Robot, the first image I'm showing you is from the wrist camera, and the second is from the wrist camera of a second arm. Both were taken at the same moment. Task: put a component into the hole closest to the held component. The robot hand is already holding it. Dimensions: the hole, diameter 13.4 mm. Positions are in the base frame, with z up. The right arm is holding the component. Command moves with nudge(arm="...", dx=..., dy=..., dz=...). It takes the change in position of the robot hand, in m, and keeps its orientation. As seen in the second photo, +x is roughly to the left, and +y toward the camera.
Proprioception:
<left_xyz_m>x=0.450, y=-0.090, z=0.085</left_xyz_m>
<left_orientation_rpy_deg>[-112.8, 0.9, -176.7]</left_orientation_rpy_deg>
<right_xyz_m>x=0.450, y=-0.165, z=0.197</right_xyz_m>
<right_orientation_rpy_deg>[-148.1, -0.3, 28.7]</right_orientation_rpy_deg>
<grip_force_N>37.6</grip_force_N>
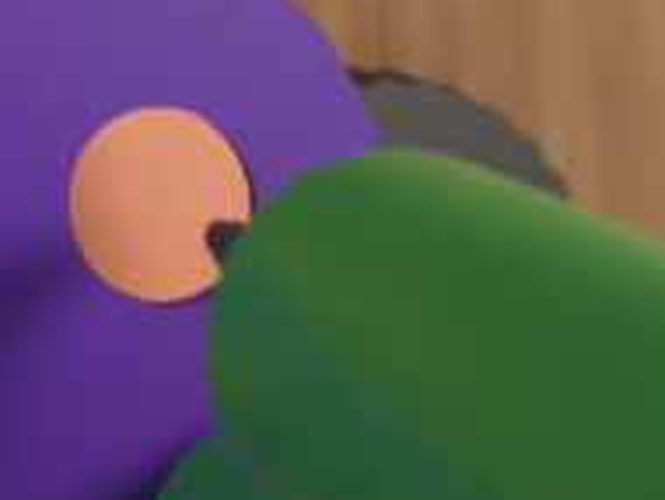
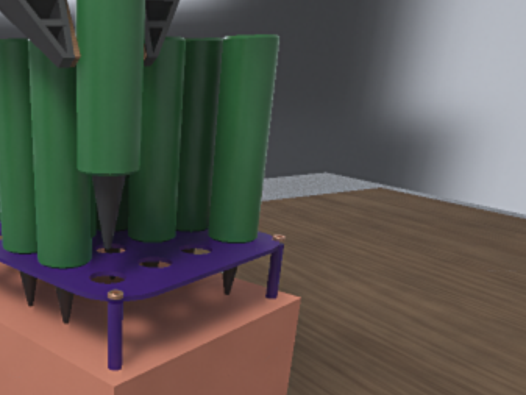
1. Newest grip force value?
37.6 N

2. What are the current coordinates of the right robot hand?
x=0.450, y=-0.165, z=0.197
